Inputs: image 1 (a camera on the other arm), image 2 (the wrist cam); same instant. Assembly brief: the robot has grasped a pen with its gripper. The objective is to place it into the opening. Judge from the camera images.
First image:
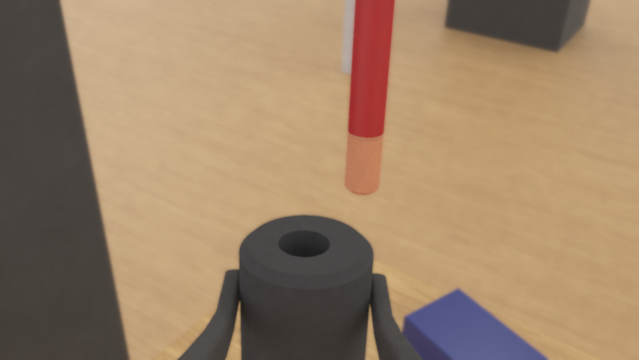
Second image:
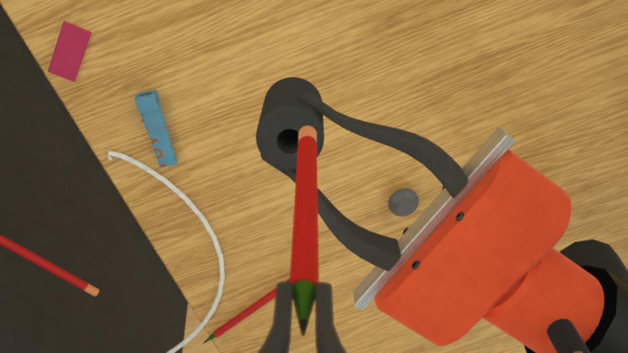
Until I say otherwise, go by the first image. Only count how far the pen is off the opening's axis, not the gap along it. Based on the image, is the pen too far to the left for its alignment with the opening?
No

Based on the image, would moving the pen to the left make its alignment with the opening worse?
No

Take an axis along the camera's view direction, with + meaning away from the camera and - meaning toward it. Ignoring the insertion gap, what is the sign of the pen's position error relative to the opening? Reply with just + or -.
-

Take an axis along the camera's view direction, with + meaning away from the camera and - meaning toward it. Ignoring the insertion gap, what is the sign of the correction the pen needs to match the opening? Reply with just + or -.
+
